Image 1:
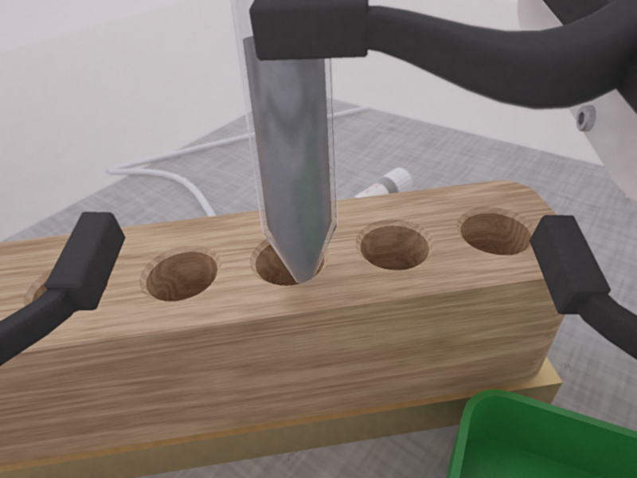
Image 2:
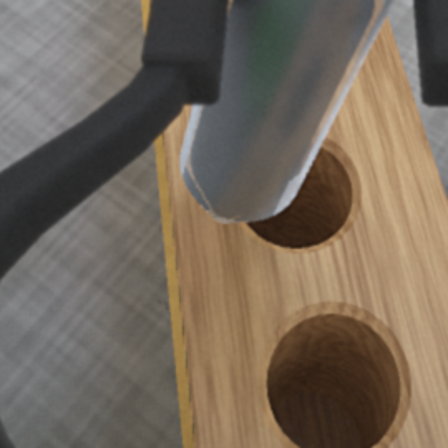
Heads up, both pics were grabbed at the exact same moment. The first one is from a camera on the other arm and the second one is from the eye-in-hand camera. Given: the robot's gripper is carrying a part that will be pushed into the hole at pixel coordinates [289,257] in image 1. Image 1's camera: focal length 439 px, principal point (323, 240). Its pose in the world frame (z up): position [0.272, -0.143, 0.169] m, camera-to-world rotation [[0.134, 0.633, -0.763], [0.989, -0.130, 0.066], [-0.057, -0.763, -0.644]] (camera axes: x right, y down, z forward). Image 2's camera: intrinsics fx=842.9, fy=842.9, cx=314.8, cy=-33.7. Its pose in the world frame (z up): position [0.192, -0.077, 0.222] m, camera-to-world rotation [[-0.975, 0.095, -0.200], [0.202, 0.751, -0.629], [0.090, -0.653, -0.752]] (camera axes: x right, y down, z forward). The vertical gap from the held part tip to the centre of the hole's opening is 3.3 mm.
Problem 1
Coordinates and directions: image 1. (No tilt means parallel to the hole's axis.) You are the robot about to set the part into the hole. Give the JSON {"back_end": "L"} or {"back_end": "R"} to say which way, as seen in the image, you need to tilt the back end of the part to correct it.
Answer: {"back_end": "L"}

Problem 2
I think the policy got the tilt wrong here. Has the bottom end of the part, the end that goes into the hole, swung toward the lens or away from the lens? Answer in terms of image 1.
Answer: toward

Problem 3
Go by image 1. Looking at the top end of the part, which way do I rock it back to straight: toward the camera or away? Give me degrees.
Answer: Toward the camera, 9°

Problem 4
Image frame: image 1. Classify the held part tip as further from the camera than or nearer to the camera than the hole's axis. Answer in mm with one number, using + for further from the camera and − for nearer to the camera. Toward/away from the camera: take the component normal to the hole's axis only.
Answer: -14
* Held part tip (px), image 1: (304, 279)
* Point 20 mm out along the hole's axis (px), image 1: (281, 205)
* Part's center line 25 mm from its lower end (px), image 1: (297, 200)
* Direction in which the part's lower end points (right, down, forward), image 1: [0.05, 0.85, 0.52]
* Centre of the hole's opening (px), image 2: (295, 188)
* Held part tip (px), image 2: (224, 210)
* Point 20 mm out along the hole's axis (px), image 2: (304, 134)
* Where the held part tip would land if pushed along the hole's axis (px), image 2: (224, 218)
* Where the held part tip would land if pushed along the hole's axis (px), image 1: (305, 287)

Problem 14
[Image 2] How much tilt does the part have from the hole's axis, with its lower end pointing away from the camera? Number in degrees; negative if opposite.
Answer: -1
